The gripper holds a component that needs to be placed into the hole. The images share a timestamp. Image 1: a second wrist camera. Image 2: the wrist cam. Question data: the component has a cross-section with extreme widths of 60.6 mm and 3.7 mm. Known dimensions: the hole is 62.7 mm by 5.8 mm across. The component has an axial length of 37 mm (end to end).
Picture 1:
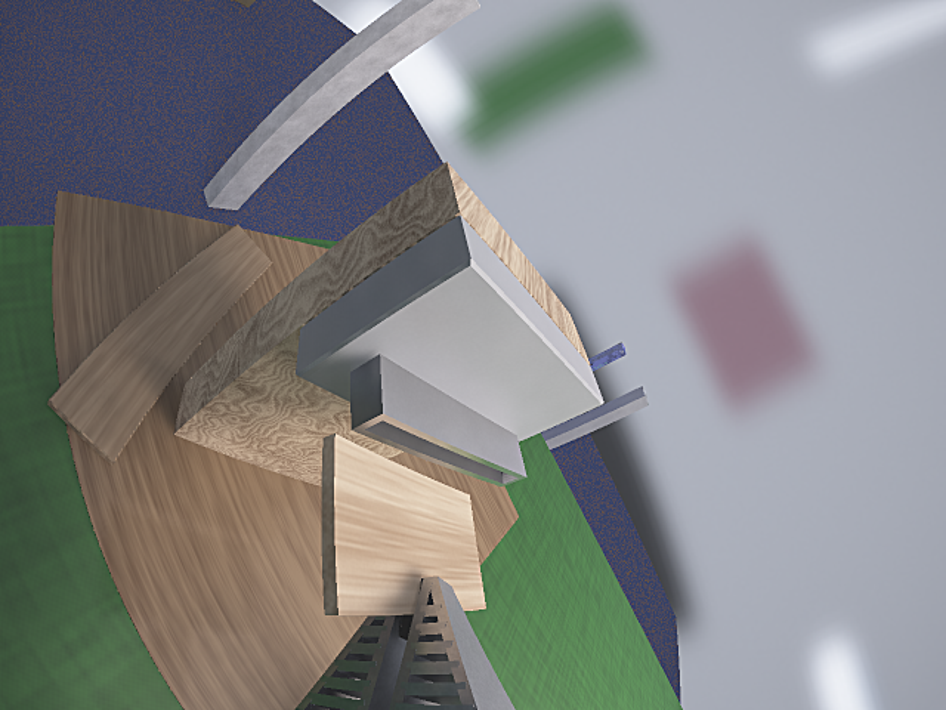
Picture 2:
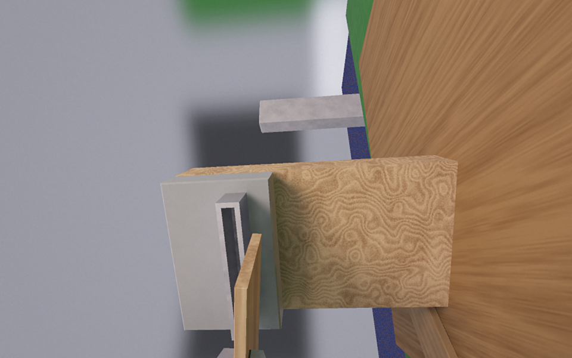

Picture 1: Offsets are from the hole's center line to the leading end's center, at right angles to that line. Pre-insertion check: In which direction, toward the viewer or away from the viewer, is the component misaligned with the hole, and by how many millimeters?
Toward the viewer, 2.5 mm
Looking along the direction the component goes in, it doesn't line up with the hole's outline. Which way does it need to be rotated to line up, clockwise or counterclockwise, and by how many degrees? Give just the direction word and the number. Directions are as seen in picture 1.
counterclockwise 6
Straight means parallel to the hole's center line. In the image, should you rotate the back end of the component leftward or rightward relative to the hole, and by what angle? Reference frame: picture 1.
Rightward, 2°
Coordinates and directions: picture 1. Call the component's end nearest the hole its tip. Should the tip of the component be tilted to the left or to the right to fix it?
The tip should be tilted to the left.
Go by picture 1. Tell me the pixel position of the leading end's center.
(410, 473)
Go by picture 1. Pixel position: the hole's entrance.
(455, 459)
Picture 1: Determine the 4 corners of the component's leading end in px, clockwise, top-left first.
(323, 437), (335, 432), (469, 494), (459, 497)
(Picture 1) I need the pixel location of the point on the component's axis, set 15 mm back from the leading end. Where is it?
(414, 528)
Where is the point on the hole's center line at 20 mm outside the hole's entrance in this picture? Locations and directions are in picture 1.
(467, 530)
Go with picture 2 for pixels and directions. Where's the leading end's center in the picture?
(255, 298)
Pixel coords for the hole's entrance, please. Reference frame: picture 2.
(235, 275)
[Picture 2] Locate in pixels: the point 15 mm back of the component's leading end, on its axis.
(250, 323)
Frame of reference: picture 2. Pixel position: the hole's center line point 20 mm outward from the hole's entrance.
(222, 305)
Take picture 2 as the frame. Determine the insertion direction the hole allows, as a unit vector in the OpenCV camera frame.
[0.06, -0.21, 0.98]
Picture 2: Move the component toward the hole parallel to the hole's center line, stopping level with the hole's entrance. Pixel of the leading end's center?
(256, 293)
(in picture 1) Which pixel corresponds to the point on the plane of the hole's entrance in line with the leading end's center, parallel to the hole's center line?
(409, 462)
